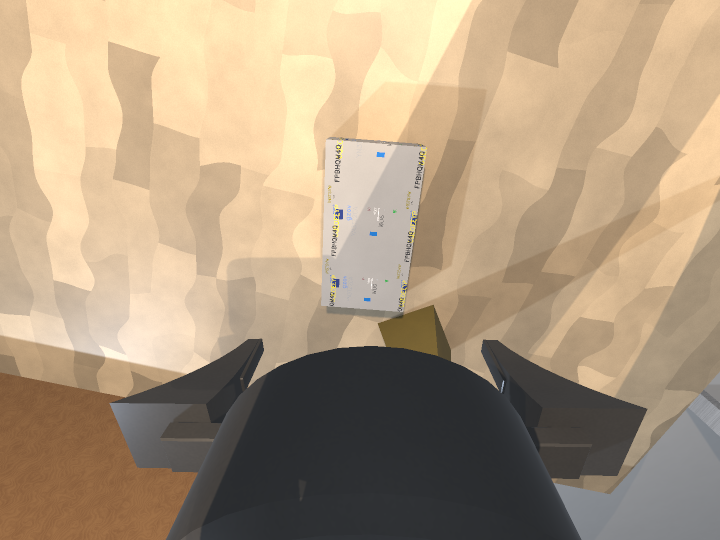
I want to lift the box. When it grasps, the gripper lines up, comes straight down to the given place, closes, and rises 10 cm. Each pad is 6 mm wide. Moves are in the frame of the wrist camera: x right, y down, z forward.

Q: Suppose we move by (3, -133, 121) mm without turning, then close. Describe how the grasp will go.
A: A finger catches its edge, and pushes it aside.
